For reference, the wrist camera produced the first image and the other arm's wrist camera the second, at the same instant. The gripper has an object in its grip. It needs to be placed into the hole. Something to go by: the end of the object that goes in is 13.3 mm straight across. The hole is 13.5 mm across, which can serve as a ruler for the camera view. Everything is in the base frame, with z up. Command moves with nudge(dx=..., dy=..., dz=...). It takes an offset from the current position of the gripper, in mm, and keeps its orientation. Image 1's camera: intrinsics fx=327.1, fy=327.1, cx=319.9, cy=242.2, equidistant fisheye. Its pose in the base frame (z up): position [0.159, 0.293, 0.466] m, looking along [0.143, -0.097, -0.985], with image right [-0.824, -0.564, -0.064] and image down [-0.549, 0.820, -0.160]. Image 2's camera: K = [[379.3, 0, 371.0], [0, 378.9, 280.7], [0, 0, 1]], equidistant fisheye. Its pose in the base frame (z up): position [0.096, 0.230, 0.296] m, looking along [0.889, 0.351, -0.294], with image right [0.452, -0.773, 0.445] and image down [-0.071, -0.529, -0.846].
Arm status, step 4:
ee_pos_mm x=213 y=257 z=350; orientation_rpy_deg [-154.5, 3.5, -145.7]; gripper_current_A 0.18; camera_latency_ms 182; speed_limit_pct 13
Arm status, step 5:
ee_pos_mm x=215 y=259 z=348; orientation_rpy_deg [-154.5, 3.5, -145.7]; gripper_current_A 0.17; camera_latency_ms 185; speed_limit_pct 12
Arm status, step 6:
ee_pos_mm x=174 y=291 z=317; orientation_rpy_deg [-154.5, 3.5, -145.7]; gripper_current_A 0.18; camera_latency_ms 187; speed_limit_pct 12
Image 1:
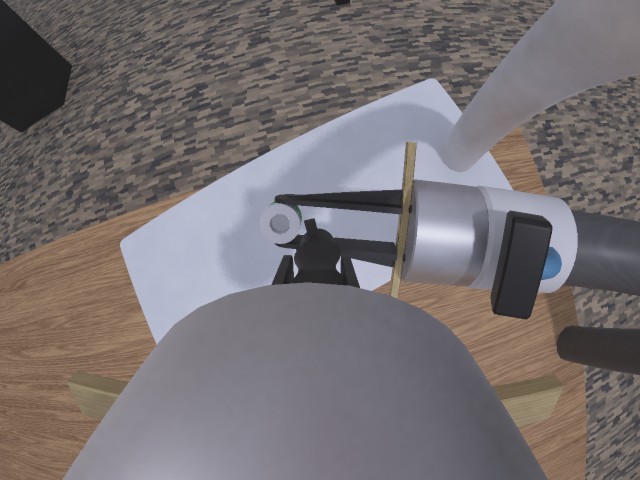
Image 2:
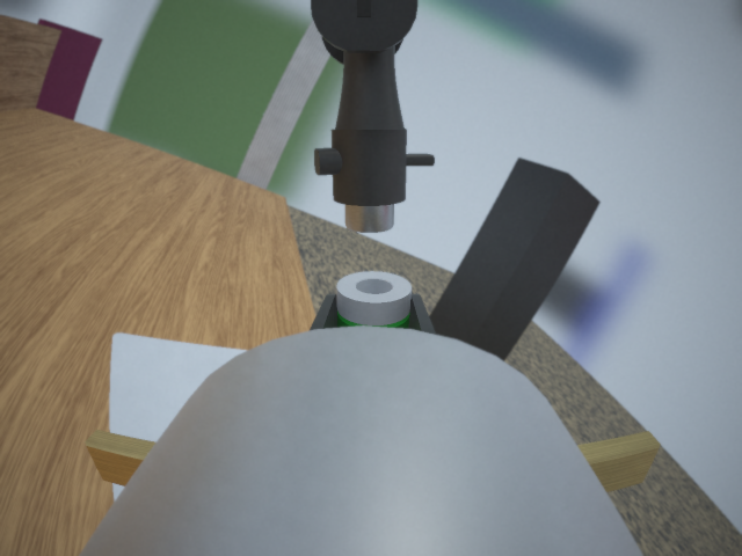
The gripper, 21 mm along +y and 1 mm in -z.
nudge(dx=0, dy=21, dz=-1)
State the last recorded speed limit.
12%
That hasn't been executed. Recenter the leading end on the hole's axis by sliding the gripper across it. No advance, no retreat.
nudge(dx=23, dy=12, dz=3)
